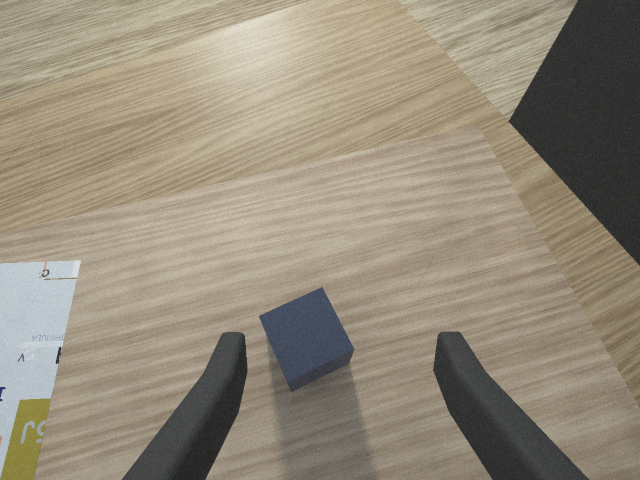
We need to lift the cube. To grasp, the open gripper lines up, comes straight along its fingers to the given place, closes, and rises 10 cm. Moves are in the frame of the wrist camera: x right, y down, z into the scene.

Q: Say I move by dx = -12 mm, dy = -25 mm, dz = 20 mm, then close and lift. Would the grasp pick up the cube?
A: No.

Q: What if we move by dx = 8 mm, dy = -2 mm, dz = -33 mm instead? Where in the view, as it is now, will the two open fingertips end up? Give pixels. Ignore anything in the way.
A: (252, 372) and (485, 371)
